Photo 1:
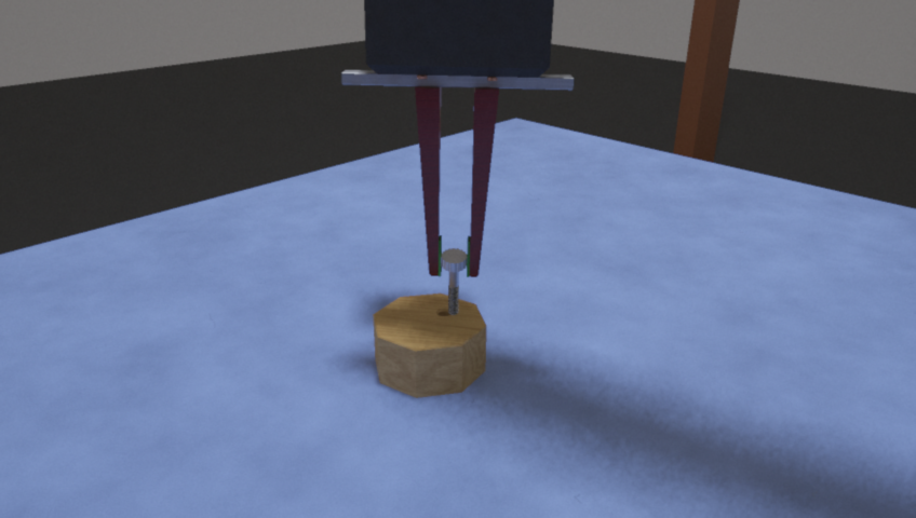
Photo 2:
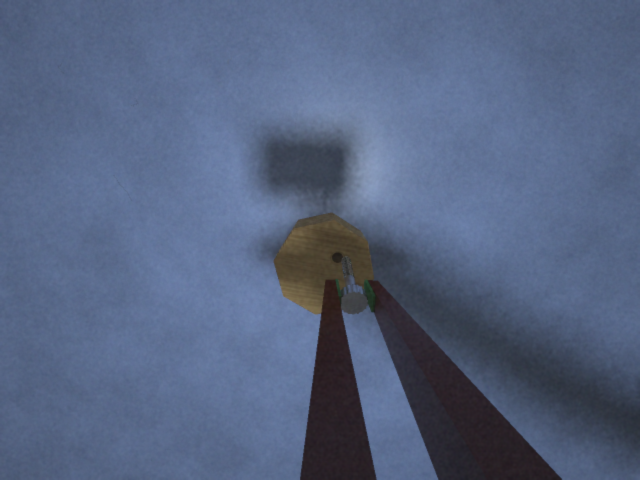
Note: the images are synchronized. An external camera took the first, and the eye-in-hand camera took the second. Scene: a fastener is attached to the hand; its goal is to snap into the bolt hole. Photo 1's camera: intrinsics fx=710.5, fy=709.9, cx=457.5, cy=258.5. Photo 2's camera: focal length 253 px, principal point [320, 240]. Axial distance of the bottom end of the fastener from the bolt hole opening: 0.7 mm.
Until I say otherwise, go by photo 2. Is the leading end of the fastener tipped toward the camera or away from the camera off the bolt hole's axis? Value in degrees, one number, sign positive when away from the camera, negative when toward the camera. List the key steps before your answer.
Leading end at [345, 260]
30 mm back along its center line: [351, 289]
If it were straight, that would be at [351, 279]
The difference has a component of 10.4 px away from the camera
At about 1.75 px/mm, that's 10.4 / 1.75 = 5.9 mm
Its back end leans asin(5.9 / 30) = 11° that way, so its leading end points toward the camera
=> -11

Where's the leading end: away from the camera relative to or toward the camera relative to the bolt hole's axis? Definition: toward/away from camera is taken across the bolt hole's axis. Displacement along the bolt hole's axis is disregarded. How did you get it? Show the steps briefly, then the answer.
Photo 2: leading end at [345, 260], bolt hole at [337, 258]
Photo 1: leading end at [453, 312], bolt hole at [444, 312]
Let g be the gap along the axis, d the offset away from photo 2's camera, and s the offset to the right in photo 2
s ≈ 4.9 mm
In photo 2 it looks 2.1 mm out along the axis: 0.33 g + 0.94 d - 0.04 s = 2.1
In photo 1 it looks 0.0 mm out along the axis: 0.87 g - 0.48 d + 0.1 s = 0.0
Solving: g = 0.7 mm, d = 2.2 mm
=> away
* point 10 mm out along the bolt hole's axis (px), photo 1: [444, 297]
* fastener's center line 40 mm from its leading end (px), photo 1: [454, 256]
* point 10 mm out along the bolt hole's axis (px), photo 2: [338, 263]
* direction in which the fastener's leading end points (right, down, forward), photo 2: [0.00, -0.45, 0.89]
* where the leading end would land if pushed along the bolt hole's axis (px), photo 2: [345, 259]
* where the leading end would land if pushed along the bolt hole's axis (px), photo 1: [453, 313]
